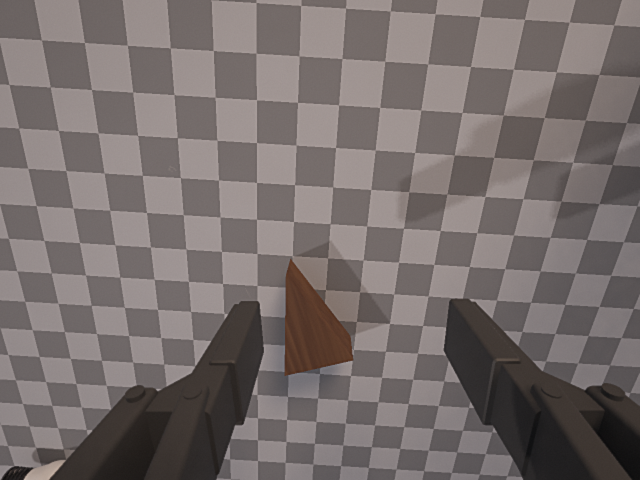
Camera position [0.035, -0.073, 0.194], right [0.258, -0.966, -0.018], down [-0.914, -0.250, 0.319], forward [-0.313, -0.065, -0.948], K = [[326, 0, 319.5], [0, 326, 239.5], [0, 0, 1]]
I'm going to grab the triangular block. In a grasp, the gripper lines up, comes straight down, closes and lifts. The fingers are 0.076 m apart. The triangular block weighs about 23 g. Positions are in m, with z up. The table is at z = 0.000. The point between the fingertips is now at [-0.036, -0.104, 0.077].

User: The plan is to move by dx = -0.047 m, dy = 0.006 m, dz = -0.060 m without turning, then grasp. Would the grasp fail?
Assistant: No.

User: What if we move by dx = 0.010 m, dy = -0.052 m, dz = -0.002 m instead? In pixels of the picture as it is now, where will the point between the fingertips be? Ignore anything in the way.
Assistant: [478, 332]

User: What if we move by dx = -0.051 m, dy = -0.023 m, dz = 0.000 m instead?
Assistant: [369, 429]

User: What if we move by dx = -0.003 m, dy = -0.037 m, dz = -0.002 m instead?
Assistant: [433, 350]

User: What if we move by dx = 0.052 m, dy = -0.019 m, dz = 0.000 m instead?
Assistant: [444, 222]

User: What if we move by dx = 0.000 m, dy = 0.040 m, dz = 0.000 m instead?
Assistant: [258, 303]

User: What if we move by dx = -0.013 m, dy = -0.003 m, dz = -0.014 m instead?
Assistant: [350, 333]

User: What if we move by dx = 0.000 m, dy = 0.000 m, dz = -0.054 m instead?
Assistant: [345, 272]

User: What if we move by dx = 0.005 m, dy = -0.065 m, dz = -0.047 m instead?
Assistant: [461, 297]
